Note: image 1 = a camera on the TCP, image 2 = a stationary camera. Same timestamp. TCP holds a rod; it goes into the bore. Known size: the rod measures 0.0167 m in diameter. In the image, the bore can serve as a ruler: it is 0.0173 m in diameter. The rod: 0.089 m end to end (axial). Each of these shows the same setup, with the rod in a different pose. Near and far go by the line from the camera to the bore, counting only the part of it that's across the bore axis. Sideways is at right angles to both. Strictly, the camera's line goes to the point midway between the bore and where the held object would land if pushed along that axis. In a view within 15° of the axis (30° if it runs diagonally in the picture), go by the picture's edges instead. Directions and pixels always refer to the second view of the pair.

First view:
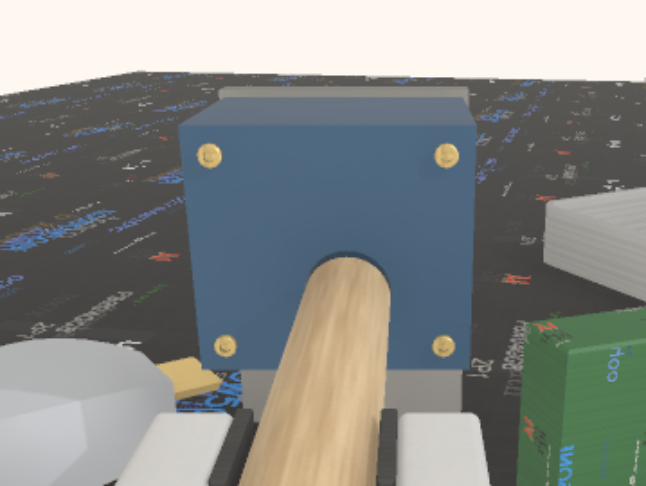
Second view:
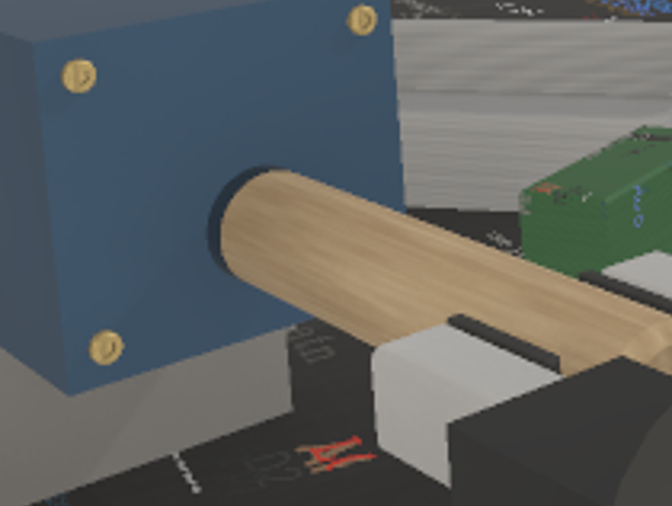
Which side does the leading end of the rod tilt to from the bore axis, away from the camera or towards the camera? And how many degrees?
0°

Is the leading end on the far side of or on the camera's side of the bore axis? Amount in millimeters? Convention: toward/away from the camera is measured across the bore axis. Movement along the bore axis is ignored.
0.1 mm to the far side

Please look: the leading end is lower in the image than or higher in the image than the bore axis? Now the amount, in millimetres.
0.1 mm higher

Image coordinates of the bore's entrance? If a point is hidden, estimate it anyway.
[261, 223]

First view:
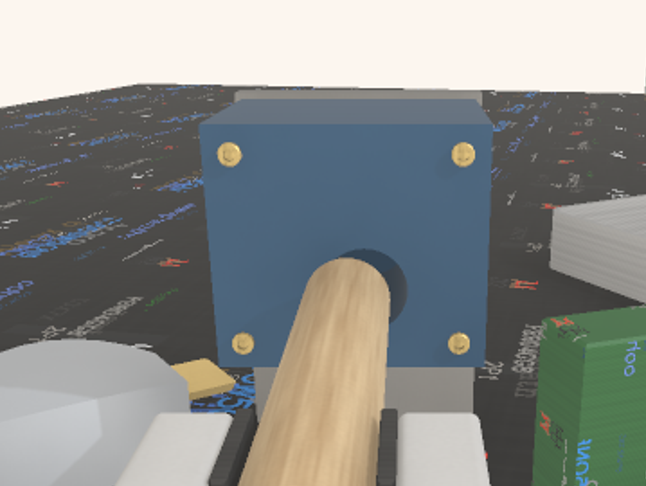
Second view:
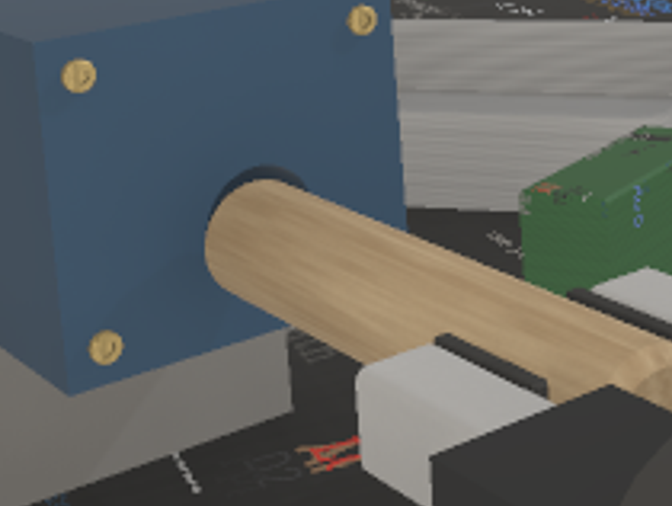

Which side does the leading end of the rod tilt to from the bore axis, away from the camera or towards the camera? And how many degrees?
0°

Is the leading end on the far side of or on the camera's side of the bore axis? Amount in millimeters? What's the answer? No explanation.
2.5 mm to the camera's side

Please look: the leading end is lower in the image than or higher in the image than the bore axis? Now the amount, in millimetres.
1.9 mm lower

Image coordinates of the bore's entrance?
[261, 223]

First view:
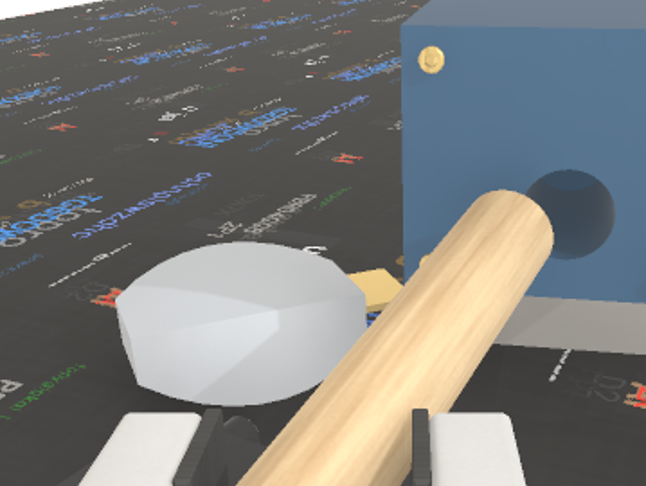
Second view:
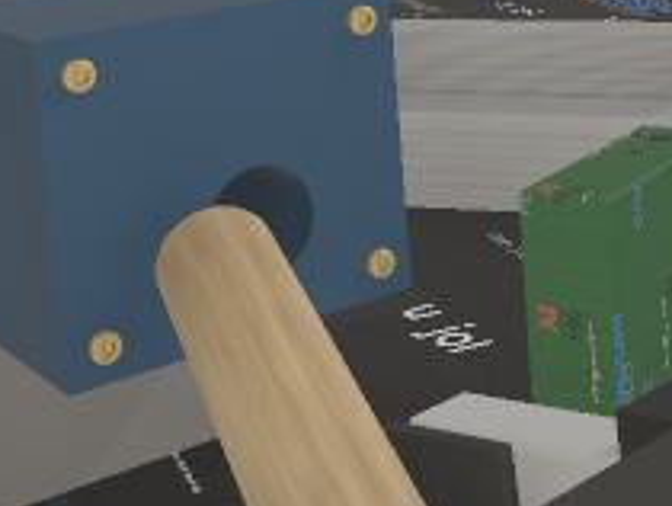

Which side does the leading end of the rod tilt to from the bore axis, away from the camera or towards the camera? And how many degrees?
7° away

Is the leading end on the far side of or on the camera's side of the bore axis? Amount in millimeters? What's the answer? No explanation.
6.9 mm to the camera's side

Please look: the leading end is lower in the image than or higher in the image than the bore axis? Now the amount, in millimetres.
6.8 mm lower

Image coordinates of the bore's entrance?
[261, 223]

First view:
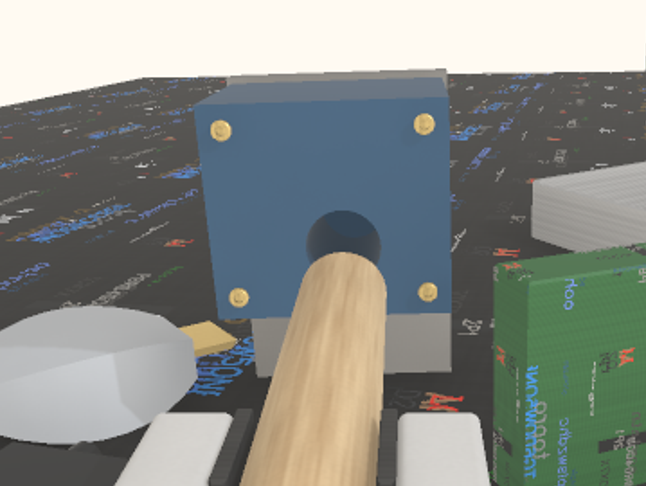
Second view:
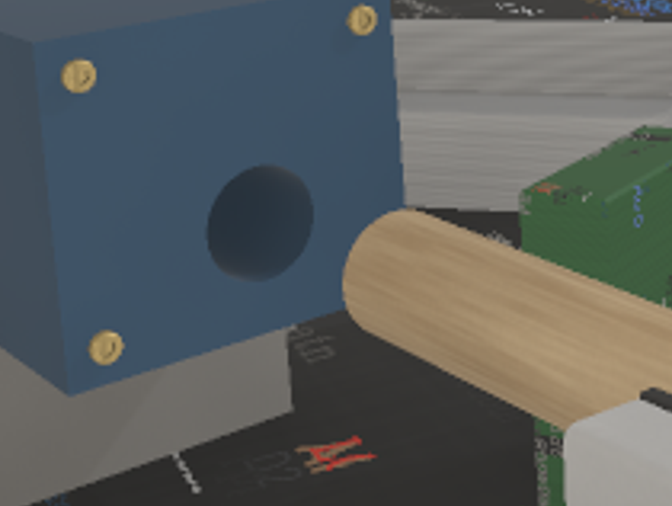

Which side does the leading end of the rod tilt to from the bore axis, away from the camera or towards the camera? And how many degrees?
1° towards

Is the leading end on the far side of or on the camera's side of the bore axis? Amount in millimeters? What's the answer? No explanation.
1.9 mm to the far side

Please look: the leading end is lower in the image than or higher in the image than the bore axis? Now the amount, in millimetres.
1.2 mm higher

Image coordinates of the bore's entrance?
[261, 223]
